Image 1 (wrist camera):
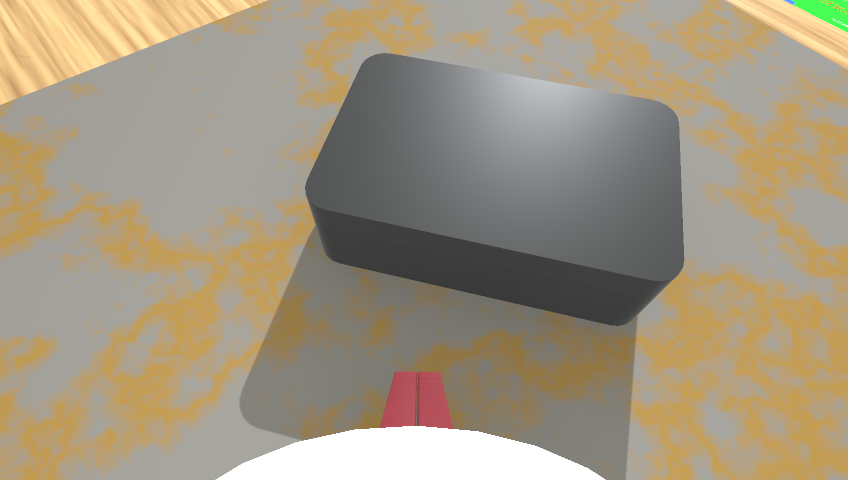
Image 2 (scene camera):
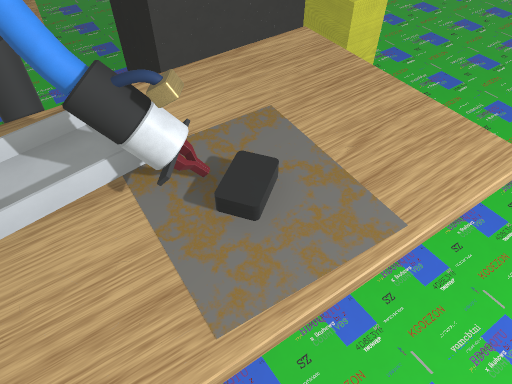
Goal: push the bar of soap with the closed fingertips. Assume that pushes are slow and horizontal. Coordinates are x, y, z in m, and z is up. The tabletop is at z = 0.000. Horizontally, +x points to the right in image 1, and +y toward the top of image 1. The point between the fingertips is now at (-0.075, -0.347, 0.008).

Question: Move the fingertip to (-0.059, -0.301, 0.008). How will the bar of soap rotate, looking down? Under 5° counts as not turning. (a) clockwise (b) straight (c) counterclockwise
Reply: b

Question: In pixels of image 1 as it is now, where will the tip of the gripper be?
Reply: (476, 229)

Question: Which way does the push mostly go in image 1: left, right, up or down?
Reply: up

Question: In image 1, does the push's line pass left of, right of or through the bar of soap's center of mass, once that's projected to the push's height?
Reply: Through it

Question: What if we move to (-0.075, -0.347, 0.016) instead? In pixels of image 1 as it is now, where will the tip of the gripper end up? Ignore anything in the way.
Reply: (417, 386)

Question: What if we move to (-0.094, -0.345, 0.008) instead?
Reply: (337, 385)
